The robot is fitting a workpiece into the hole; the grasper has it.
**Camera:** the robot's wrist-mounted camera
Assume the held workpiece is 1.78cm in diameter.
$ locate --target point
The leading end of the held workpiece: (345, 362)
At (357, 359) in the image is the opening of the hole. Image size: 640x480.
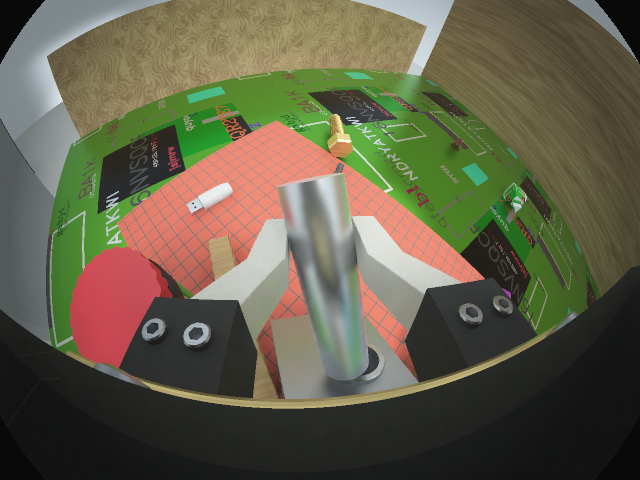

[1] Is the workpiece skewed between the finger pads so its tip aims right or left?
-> right

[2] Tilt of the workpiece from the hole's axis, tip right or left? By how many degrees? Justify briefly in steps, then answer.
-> Tip at (345, 362)
50 mm back along its center line: (322, 242)
If it were straight, that would be at (351, 238)
The difference has a component of 28.7 px left
At about 3.57 px/mm, that's 28.7 / 3.57 = 8.0 mm
Its back end leans asin(8.0 / 50) = 9° that way, so its tip points right
=> 9 deg right

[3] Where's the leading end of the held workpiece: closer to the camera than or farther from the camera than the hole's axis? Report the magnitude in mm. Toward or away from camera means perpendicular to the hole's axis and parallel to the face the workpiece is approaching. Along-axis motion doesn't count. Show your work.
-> Tip at (345, 362), hole at (357, 359)
Gap along the axis ≈ 4.5 mm
Pushed straight in, it lands at (345, 369)
Its miss has a component of 11.4 px closer to the camera
Scale that way ≈ 1.76 px/mm
Offset = 11.4 / 1.76 = 6.5 mm
=> 6.5 mm closer

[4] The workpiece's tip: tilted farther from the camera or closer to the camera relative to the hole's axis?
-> farther
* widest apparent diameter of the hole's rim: 45 px
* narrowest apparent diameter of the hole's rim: 32 px
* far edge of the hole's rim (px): (358, 344)
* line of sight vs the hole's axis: 43 deg
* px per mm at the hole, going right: 2.4
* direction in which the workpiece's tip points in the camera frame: [0.19, 0.93, 0.31]
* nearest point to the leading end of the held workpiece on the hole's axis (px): (357, 351)
